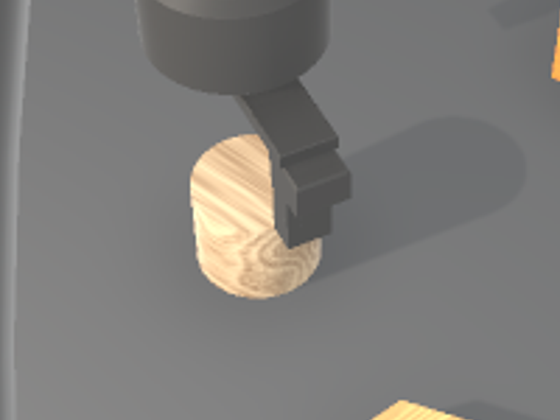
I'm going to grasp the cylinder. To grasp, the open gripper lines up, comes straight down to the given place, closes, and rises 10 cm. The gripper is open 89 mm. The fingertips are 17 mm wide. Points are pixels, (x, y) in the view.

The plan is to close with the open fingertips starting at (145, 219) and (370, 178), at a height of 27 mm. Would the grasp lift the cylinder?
Yes
